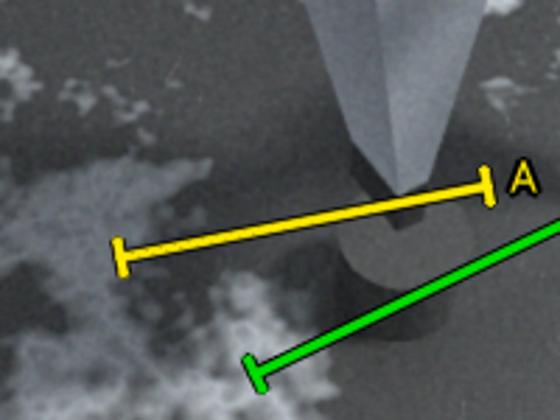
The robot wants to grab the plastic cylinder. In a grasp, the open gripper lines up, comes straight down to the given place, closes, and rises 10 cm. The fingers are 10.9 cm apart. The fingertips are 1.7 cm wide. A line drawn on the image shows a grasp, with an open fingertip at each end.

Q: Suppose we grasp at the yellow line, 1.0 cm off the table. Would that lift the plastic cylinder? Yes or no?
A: No
